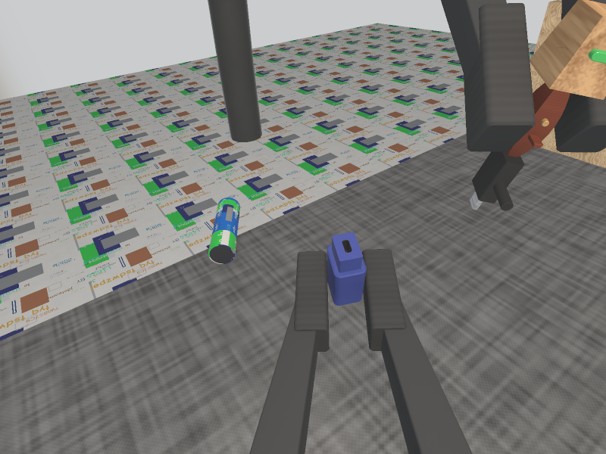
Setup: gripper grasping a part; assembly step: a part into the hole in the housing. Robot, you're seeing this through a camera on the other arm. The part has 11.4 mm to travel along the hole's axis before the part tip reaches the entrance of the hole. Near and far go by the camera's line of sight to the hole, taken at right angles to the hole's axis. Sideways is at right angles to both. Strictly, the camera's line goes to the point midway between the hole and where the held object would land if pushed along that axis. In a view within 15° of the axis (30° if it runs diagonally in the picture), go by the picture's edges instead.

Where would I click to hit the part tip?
(473, 204)
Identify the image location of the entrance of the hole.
(347, 246)
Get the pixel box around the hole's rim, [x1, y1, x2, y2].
[342, 240, 351, 252]
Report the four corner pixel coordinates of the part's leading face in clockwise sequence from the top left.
(469, 199), (474, 200), (477, 210), (472, 209)
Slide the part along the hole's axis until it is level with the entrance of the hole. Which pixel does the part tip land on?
(461, 231)
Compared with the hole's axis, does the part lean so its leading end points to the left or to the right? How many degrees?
left, 10.7°
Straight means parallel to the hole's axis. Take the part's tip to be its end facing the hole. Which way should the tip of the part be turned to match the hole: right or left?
Right
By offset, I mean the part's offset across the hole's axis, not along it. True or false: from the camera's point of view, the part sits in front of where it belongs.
False
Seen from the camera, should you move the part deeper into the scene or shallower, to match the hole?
Shallower
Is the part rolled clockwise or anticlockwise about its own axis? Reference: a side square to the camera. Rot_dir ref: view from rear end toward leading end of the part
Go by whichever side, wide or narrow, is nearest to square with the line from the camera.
anticlockwise
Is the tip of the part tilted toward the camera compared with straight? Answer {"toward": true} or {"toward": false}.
{"toward": true}
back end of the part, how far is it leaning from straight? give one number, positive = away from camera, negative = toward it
+6.3°
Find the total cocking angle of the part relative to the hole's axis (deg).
12.4°
